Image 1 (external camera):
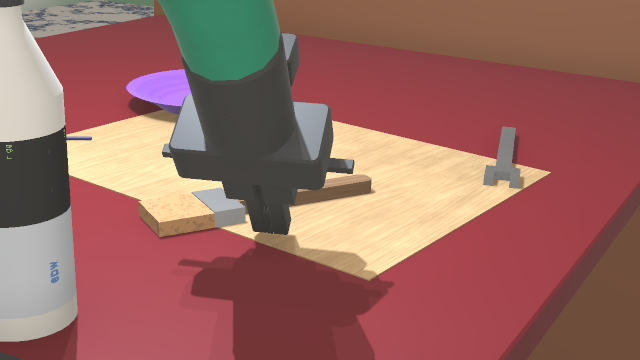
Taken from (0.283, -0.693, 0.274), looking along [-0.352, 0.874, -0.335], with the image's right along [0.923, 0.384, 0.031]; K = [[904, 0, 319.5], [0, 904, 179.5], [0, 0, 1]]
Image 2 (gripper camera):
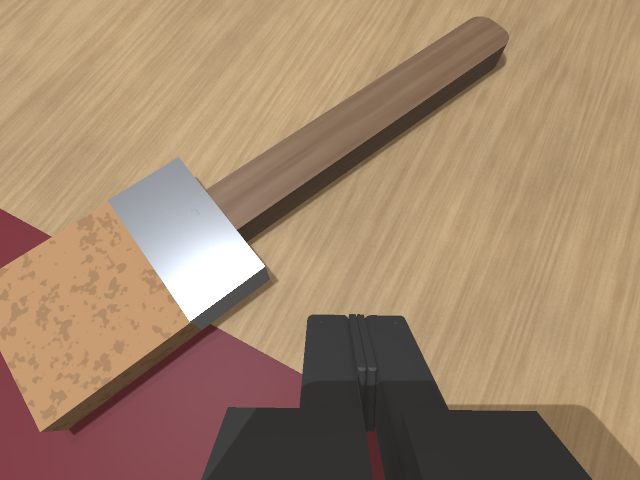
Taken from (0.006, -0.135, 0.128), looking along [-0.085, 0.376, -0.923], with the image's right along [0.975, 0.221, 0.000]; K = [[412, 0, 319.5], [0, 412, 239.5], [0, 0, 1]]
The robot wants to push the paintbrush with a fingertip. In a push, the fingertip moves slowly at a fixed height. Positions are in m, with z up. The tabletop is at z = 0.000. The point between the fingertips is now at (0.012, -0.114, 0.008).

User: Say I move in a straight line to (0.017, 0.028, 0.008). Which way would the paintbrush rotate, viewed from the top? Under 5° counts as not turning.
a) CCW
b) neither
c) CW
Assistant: a

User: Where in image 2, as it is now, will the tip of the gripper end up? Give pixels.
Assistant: (433, 3)

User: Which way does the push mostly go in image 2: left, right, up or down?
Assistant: up

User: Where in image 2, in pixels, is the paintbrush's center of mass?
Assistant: (240, 207)

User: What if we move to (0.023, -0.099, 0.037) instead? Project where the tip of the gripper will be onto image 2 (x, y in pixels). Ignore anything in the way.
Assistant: (423, 266)

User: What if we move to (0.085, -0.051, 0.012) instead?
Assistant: (616, 194)
